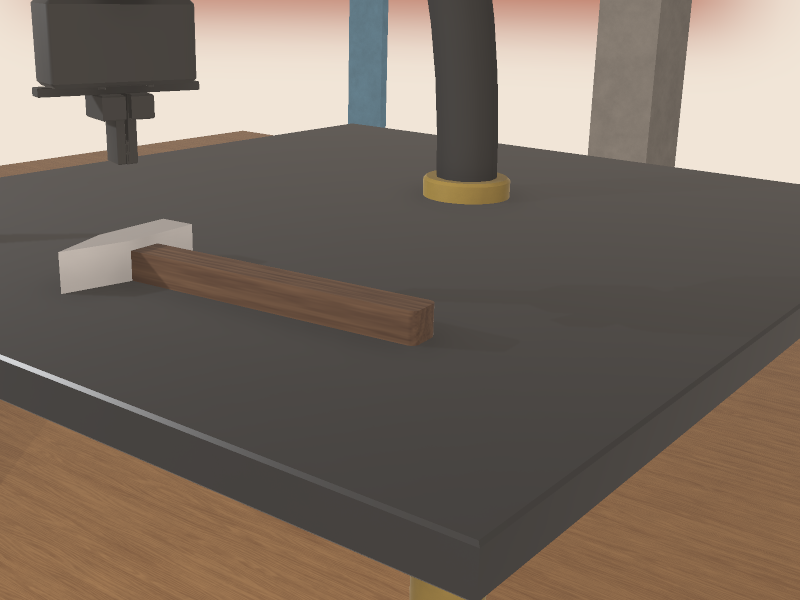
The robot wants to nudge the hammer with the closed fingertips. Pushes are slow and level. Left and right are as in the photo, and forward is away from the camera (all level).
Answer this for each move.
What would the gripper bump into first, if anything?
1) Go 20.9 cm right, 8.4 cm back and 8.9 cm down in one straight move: The hammer
